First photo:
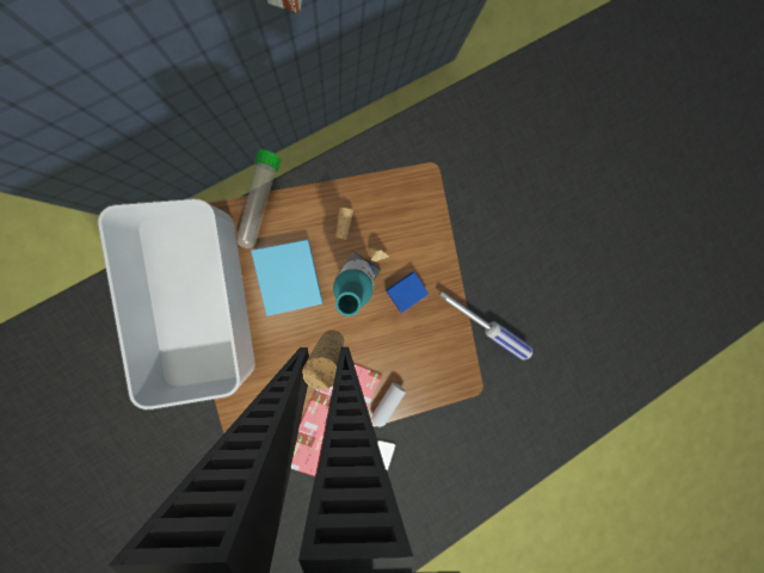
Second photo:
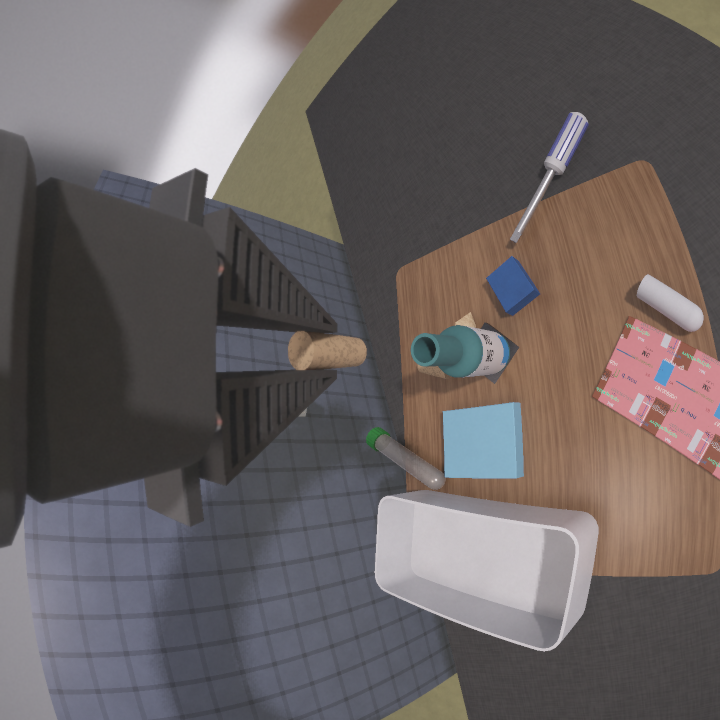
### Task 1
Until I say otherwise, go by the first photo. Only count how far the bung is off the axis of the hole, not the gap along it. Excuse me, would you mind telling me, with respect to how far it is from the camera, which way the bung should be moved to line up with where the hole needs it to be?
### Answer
Nearer the camera

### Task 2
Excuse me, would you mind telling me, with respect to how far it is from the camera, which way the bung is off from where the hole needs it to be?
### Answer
Too far from the camera

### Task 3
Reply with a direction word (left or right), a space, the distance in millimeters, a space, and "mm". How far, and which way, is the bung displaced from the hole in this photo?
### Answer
left 2.1 mm
